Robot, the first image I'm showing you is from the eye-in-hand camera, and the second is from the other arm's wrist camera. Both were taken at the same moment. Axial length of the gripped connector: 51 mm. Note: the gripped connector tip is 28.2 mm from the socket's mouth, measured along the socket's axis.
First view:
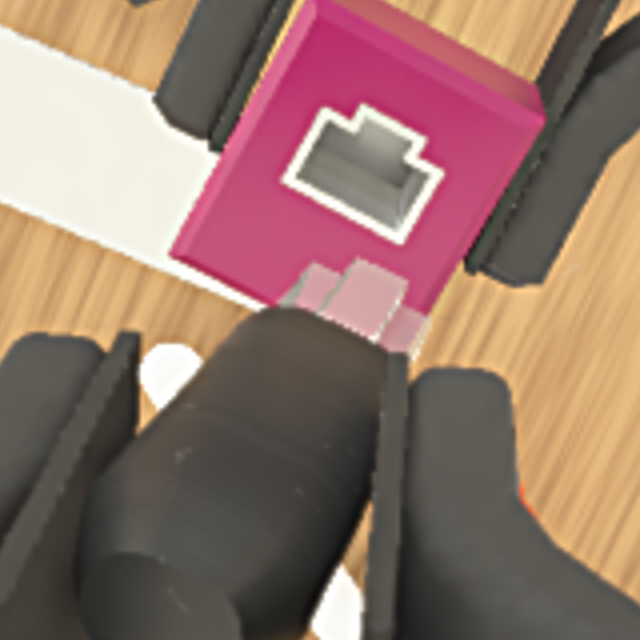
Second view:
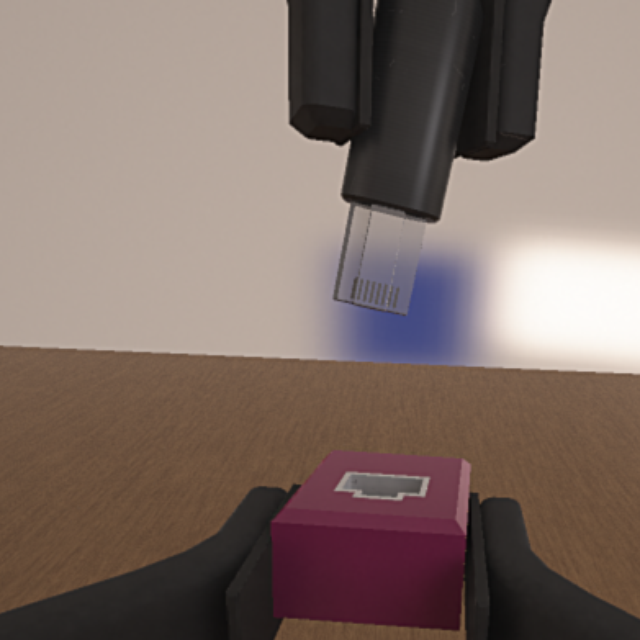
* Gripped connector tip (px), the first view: (359, 321)
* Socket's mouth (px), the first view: (362, 176)
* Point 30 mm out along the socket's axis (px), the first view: (343, 277)
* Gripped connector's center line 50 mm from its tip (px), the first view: (161, 615)
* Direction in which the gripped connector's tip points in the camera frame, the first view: [0.15, -0.24, 0.96]
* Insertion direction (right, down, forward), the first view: [-0.01, -0.28, 0.96]
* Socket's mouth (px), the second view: (383, 483)
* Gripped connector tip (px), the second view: (371, 307)
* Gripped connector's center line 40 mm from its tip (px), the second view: (424, 39)
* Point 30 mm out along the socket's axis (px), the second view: (389, 297)
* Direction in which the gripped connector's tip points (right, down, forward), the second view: [-0.22, 0.96, 0.18]
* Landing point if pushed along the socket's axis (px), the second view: (367, 475)
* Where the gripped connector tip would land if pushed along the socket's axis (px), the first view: (375, 220)
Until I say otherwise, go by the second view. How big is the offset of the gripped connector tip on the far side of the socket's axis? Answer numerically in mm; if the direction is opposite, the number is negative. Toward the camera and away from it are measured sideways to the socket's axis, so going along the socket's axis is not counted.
4
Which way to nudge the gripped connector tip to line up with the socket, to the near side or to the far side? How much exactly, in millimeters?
Near side, 4 mm
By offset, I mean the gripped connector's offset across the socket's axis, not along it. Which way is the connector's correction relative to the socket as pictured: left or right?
Right
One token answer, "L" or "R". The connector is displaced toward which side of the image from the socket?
L
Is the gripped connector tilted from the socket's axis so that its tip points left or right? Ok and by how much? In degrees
Left, 9.9°
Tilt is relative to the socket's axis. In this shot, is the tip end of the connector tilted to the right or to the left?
It's tilted to the left.
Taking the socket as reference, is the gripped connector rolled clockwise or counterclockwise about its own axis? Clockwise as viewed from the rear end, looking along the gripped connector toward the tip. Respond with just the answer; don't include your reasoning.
Counterclockwise
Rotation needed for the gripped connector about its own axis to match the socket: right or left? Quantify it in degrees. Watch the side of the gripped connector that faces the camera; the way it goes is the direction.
Left, 6.1°
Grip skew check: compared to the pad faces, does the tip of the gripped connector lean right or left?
Left
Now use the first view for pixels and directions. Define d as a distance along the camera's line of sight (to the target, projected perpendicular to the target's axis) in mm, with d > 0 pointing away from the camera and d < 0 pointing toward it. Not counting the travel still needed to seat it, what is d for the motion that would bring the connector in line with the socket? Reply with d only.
-5
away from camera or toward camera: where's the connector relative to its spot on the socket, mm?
away from camera, 5 mm
